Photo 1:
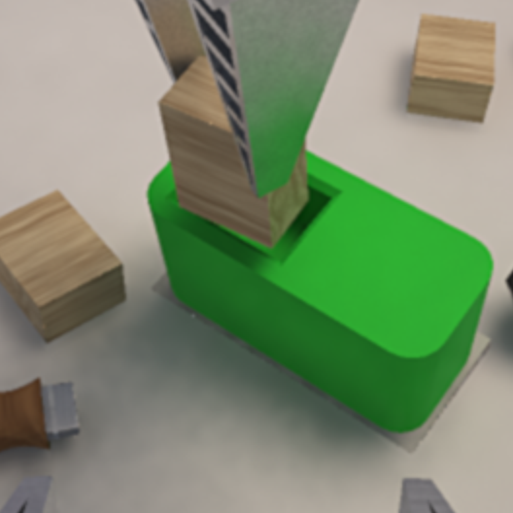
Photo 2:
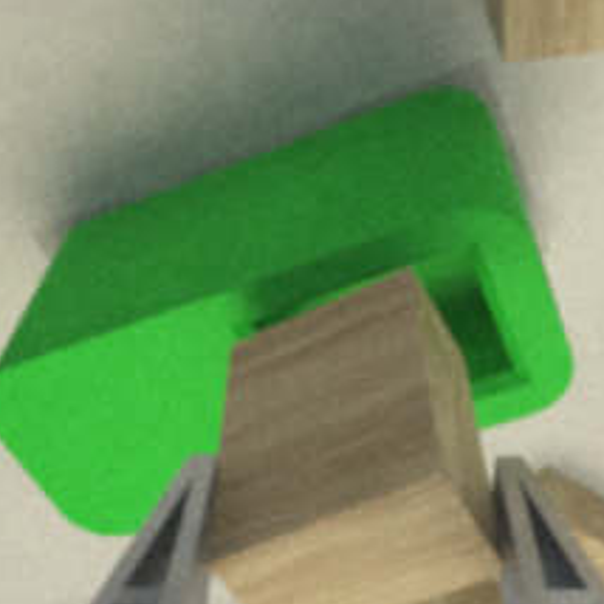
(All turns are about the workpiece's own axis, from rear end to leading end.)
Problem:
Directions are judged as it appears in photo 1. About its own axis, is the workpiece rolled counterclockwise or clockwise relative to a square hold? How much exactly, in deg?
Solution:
Counterclockwise, 27 degrees
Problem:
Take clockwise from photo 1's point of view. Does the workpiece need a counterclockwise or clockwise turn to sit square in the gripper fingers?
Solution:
Clockwise
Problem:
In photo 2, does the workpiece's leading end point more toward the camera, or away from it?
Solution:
Away
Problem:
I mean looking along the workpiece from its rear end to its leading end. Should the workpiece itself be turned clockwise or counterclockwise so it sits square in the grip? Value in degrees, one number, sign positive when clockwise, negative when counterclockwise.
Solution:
27
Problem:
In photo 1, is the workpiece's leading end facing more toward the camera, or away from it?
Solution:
Away
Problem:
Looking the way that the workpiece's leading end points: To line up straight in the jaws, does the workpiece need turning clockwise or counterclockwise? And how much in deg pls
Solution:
Clockwise, 27 degrees
